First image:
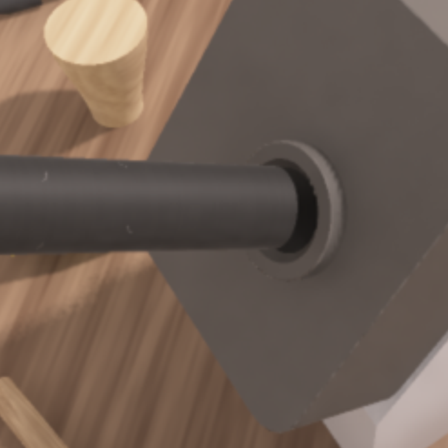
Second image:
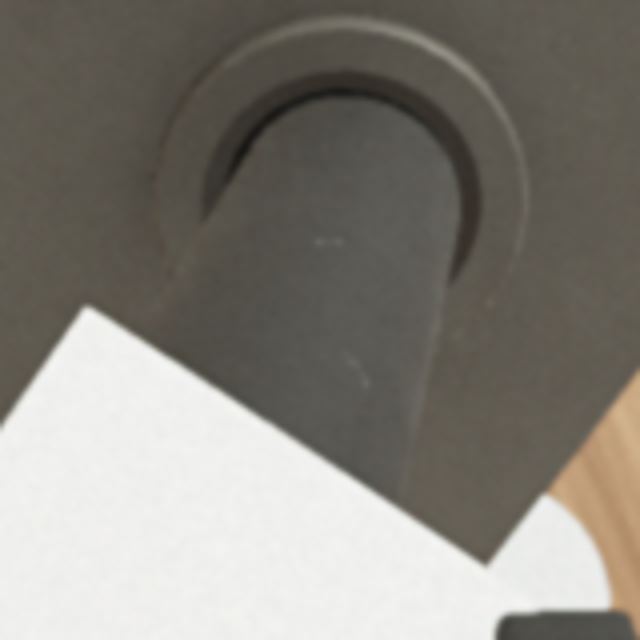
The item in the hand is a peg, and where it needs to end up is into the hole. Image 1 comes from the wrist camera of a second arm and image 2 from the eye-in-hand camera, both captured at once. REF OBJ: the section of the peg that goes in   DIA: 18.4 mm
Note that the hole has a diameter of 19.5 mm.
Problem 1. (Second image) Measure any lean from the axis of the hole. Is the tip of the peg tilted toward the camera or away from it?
away

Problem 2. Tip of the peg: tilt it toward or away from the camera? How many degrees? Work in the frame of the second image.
Toward, 3.5°

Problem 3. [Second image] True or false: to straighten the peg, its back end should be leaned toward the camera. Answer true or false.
false

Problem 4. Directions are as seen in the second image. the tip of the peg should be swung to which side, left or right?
left

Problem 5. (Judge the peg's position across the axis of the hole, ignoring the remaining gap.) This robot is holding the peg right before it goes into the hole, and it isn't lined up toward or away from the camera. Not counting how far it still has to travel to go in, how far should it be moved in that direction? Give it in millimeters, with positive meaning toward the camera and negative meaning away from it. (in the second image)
-0.9 mm

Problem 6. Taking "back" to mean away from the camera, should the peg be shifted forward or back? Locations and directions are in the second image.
back
